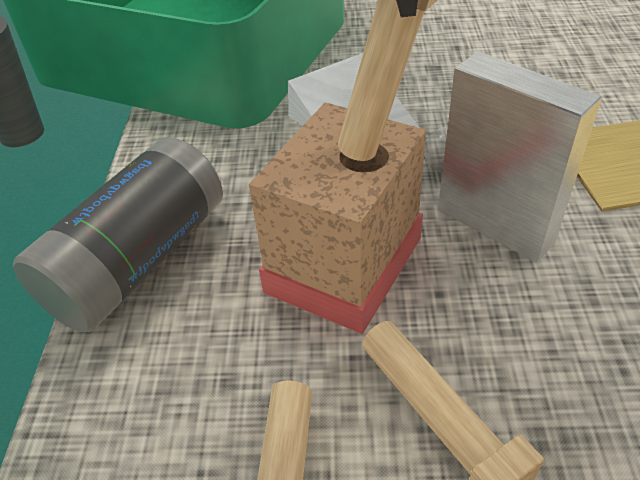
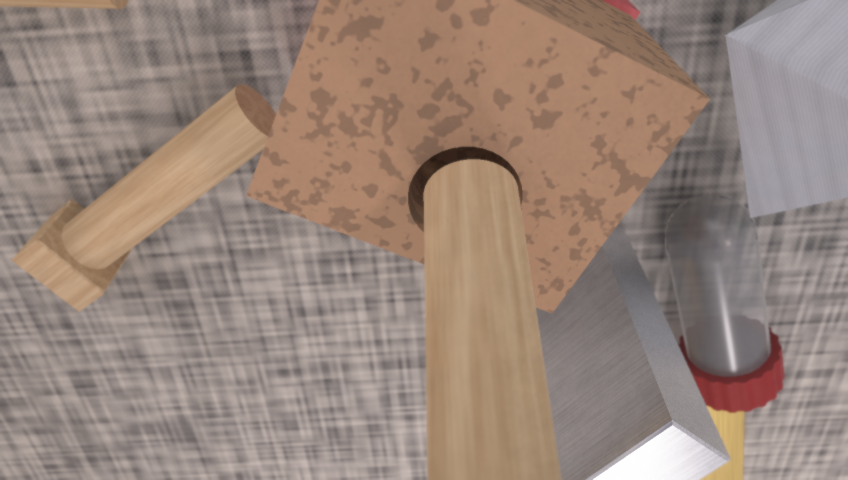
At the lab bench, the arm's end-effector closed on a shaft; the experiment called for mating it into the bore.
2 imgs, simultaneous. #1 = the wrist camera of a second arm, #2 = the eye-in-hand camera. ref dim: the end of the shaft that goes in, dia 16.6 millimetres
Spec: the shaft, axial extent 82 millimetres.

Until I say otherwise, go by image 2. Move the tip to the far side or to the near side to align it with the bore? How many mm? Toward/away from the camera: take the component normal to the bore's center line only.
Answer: Far side, 2.8 mm
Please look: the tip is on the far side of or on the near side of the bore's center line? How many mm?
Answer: Near side, 2.8 mm
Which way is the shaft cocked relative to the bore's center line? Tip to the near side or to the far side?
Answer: Near side
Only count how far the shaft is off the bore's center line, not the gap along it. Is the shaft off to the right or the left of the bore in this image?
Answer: The right
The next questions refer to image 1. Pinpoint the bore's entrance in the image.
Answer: [364, 156]
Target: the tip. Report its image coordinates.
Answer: [357, 147]
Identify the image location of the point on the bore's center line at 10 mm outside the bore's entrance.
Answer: [364, 137]
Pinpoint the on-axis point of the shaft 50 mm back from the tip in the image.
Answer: [390, 40]
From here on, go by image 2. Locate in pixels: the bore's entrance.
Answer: [465, 198]
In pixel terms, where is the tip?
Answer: [470, 195]
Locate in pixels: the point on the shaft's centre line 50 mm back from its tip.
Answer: [492, 469]
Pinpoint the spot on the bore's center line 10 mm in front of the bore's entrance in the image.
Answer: [468, 227]
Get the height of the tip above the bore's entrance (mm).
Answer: 3.9 mm
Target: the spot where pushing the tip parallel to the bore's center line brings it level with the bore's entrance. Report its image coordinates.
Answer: [469, 184]
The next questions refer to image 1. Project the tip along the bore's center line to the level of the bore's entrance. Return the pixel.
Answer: [357, 155]
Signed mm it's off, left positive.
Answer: 2.9 mm
